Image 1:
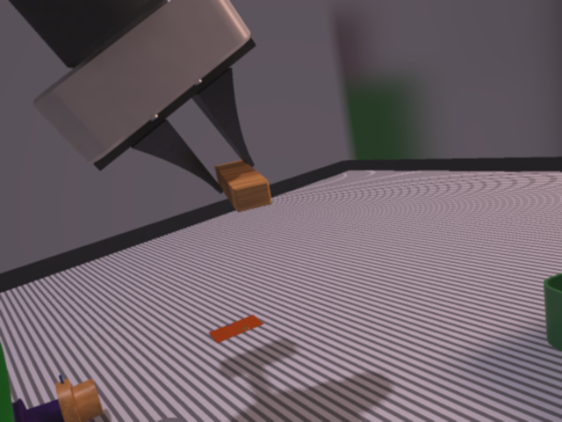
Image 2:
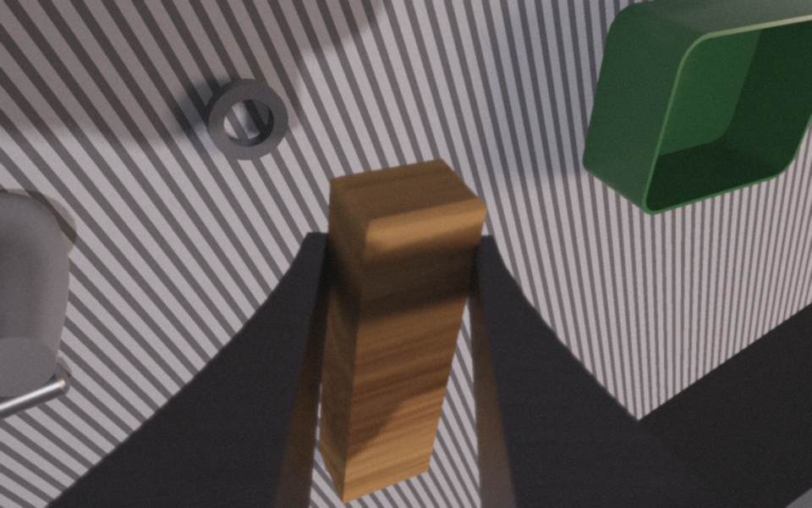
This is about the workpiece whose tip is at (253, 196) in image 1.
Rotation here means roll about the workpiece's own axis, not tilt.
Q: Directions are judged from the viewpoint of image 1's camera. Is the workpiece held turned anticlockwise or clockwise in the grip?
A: clockwise
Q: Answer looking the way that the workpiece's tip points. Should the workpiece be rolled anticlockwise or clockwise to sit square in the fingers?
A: clockwise
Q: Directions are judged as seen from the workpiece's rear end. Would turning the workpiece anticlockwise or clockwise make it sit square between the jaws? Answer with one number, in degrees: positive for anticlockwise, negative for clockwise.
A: -27
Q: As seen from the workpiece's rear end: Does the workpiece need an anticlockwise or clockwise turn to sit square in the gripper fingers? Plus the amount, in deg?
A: 27° clockwise
